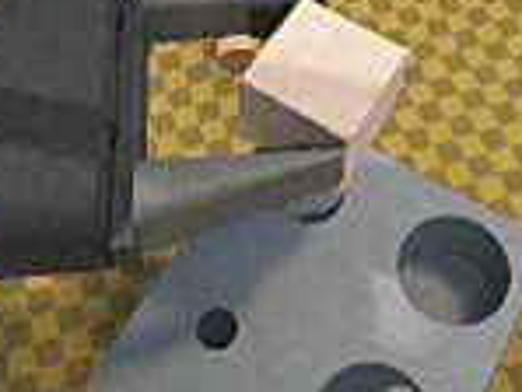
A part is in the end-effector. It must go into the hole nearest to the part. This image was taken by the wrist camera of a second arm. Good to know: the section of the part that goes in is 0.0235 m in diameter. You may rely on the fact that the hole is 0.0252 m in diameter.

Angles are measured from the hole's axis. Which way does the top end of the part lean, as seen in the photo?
Right
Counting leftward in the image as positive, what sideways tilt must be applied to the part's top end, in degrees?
5°
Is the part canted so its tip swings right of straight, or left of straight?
Left
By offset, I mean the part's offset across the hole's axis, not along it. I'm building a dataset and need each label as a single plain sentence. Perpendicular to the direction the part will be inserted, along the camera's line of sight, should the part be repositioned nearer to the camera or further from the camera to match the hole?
It should be repositioned further from the camera.
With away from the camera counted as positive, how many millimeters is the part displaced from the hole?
-8.7 mm
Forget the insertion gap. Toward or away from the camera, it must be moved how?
Away from the camera
